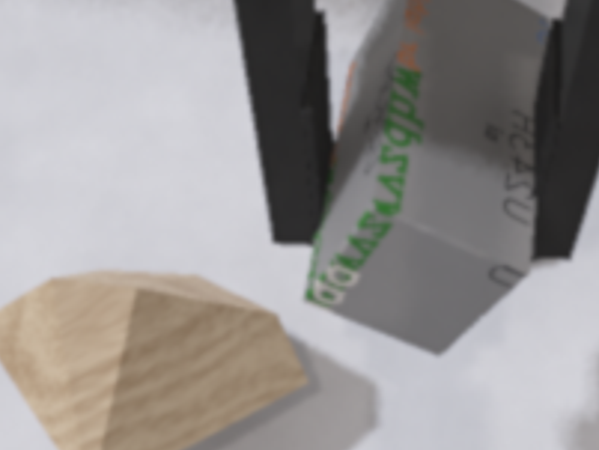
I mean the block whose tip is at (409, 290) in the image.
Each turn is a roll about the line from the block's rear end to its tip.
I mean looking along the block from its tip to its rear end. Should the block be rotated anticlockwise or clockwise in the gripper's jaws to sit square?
anticlockwise
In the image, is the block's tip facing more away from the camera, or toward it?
toward
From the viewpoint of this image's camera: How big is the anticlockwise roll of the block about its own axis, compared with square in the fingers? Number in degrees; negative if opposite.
-26
